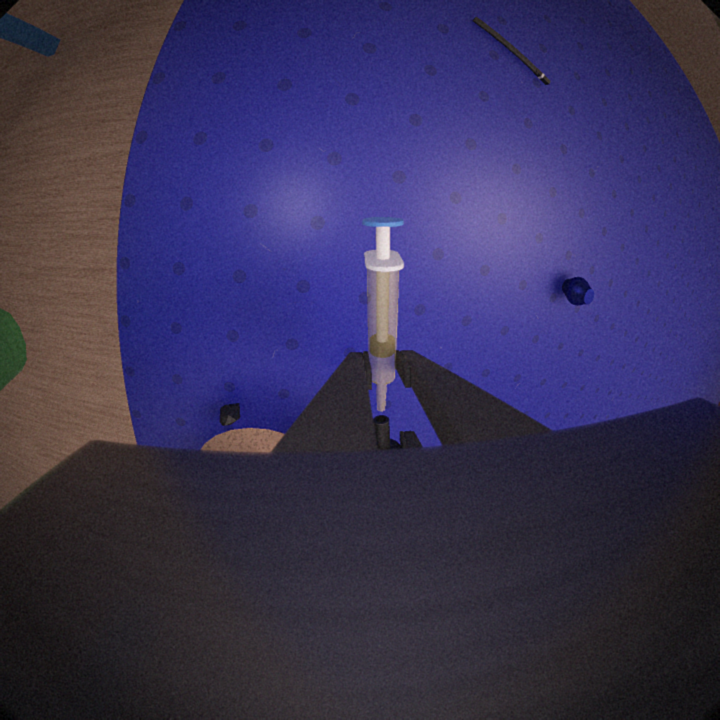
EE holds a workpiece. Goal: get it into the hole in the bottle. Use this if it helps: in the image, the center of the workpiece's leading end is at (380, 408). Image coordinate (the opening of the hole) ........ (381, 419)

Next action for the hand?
Tilt the workpiece's back end 2.7° left and 9.5° away from the camera, pivoting on its leading end. Move the workpiece 3.9 mm away from the camera. Then push it straight in.
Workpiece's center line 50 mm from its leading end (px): (382, 323)
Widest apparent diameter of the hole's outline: 10 px
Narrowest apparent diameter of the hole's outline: 6 px
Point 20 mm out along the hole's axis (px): (379, 388)
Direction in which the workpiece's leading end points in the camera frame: [0.03, 0.82, 0.57]
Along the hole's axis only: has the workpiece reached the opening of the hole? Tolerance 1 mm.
No
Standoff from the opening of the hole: 9.9 mm
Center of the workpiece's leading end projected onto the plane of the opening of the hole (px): (381, 423)
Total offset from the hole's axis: 3.9 mm
